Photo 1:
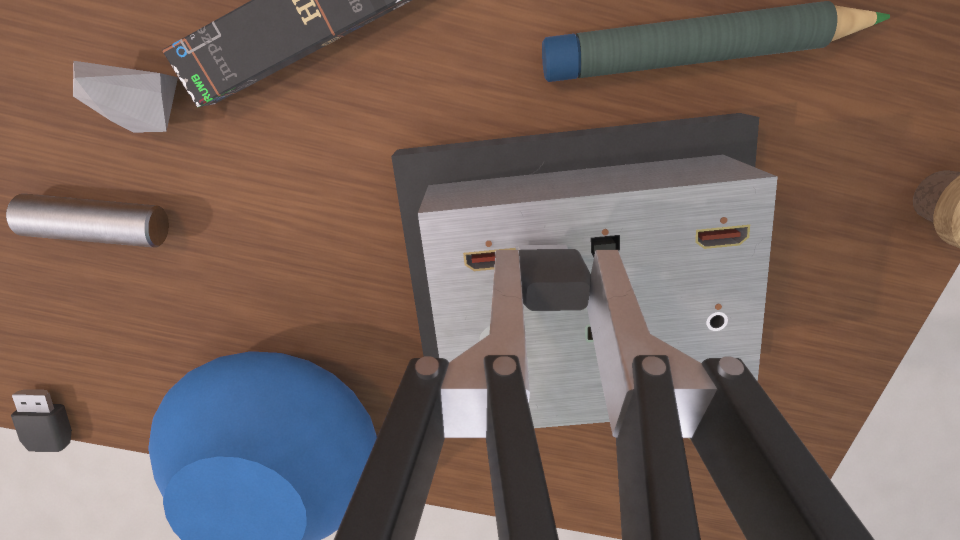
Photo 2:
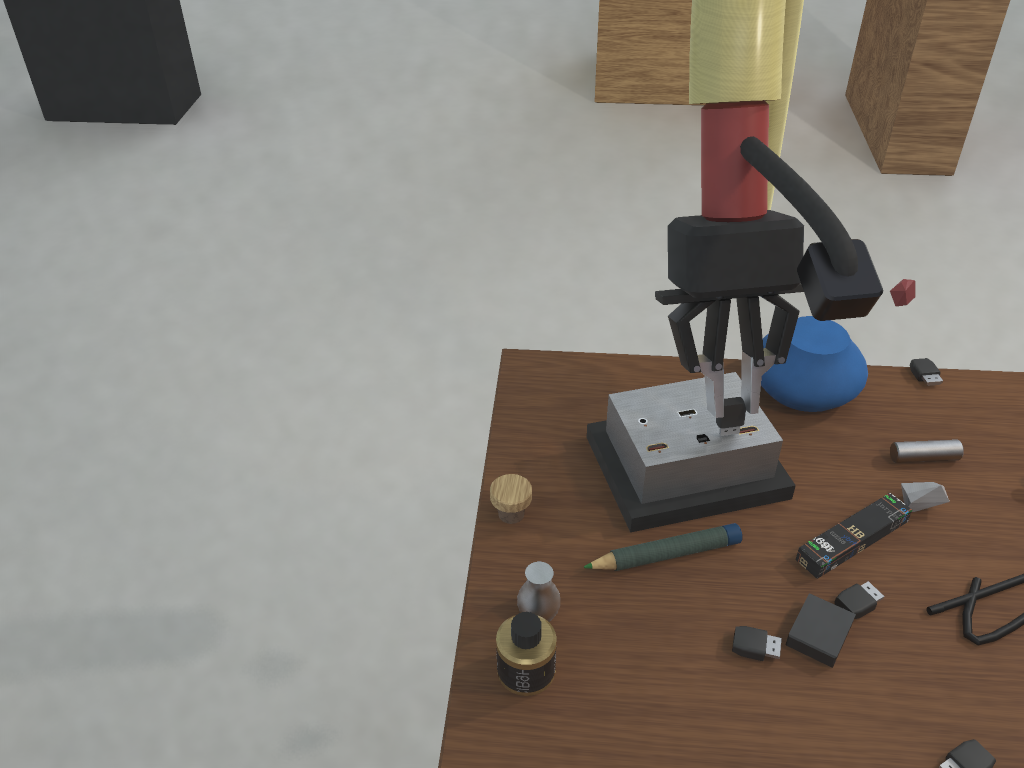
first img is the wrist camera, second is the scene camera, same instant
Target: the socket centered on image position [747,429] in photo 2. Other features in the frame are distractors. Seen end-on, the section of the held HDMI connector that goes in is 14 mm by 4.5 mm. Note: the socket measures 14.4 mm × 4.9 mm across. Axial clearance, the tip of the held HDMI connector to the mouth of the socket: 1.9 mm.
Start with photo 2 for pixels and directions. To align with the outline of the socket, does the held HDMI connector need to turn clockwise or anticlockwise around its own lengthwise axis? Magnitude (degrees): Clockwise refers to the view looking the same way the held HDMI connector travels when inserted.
6° anticlockwise
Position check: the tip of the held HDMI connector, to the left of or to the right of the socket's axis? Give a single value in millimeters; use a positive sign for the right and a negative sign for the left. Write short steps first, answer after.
Tip at [728, 433], socket at [747, 429]
Gap along the axis ≈ 1.9 mm
Pushed straight in, it lands at [728, 435]
Its miss has a component of 17.5 px to the left
Scale that way ≈ 1.44 px/mm
Offset = 17.5 / 1.44 = 12.2 mm
So: -12.2
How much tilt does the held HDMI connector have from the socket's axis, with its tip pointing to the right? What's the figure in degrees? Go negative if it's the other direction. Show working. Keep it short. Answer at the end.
Tip at [728, 433]
20 mm back along its center line: [731, 411]
If it were straight, that would be at [732, 412]
The difference has a component of 1.7 px to the left
At about 1.47 px/mm, that's 1.7 / 1.47 = 1.2 mm
Its back end leans asin(1.2 / 20) = 3° that way, so its tip points to the right
So: 3
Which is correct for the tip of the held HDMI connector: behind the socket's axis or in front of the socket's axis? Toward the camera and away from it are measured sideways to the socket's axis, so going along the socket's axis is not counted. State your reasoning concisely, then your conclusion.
Photo 2: tip at [728, 433], socket at [747, 429]
Photo 1: tip at [541, 251], socket at [490, 260]
Let g be the gap along the axis, d the offset away from photo 2's camera, and s the offset to the right in photo 2
s ≈ -12.1 mm
In photo 2 it looks -5.0 mm out along the axis: 0.75 g + 0.66 d + 0.01 s = -5.0
In photo 1 it looks -1.5 mm out along the axis: 0.35 g + 0.81 d - 0.47 s = -1.5
Solving: g = 2.1 mm, d = -9.8 mm
So: In front
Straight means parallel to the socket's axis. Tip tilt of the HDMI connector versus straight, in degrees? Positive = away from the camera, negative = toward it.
-2°
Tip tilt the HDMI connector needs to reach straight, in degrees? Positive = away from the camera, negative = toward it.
+2°
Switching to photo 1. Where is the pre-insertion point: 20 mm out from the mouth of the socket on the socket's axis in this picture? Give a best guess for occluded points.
[491, 285]
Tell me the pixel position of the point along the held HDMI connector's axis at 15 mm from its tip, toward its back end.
[549, 273]
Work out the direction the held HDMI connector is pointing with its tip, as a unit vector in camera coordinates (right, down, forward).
[-0.03, -0.43, 0.90]
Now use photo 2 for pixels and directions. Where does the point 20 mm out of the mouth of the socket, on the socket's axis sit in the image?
[751, 408]
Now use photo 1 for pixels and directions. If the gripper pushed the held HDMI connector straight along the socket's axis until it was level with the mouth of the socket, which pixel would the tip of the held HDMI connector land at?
[541, 249]
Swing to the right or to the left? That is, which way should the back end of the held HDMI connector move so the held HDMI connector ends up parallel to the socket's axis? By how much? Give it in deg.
1° left
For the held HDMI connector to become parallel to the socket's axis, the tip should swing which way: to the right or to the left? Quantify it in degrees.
1° right
